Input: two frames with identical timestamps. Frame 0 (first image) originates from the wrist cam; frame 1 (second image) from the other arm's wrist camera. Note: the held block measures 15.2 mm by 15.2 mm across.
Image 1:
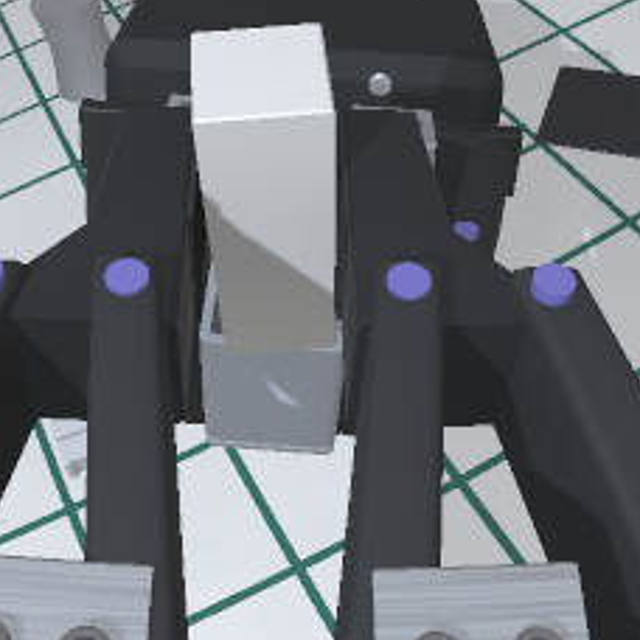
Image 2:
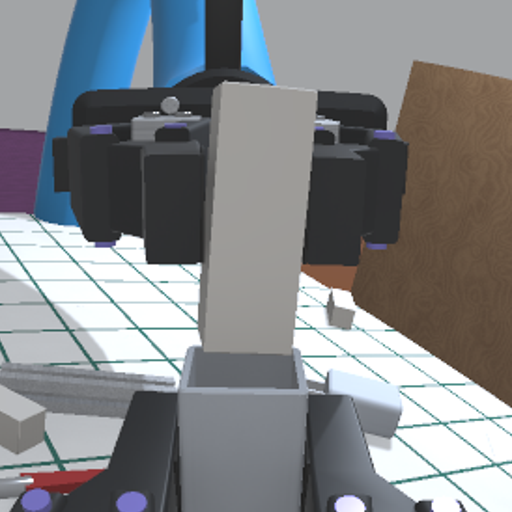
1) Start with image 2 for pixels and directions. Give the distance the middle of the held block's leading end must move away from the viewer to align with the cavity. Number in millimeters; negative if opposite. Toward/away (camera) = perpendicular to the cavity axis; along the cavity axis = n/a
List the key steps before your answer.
Image 2: tip at (242, 341), cavity at (243, 366)
Image 1: tip at (277, 308), cavity at (278, 289)
Let g be the gap along the axis, d the offset away from image 2's camera, and s the offset to the right in image 2
s ≈ -0.3 mm
In image 2 it looks 4.5 mm out along the axis: 0.93 g + 0.38 d = 4.5
In image 1 it looks -2.8 mm out along the axis: 0.64 g - 0.77 d + 0.04 s = -2.8
Solving: g = 2.5 mm, d = 5.7 mm
=> -5.7
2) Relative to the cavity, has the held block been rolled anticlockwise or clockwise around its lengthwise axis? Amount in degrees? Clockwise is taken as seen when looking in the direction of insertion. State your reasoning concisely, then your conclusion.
Across its tip, its midline runs from (200, 340) to (283, 343)
Matched to the cavity, that would run from (200, 338) to (284, 344)
So it's rolled about 8° anticlockwise
=> Anticlockwise, 8°
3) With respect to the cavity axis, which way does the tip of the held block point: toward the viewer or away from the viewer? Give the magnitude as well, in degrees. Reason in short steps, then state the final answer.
If it were straight, the held block would be seen about 70° from end-on
It's seen about 73° from end-on
Its back end leans 73 - 70 = 3° away from the viewer, so its tip points toward the viewer
=> Toward, 3°
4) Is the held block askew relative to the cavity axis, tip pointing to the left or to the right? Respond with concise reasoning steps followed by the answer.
Tip at (242, 341)
30 mm back along its center line: (255, 175)
If it were straight, that would be at (244, 175)
The difference has a component of 10.9 px to the right
At about 5.97 px/mm, that's 10.9 / 5.97 = 1.8 mm
Its back end leans asin(1.8 / 30) = 3° that way, so its tip points to the left
=> Left
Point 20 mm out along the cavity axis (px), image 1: (281, 193)
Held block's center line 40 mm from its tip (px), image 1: (262, 102)
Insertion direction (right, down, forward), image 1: [0.00, 0.73, 0.68]
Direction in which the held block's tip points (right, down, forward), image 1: [0.07, 0.69, 0.72]
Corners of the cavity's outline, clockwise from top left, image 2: (194, 347), (292, 349), (299, 389), (186, 387)
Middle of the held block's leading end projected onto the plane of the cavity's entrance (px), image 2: (241, 354)
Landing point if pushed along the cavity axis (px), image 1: (277, 319)
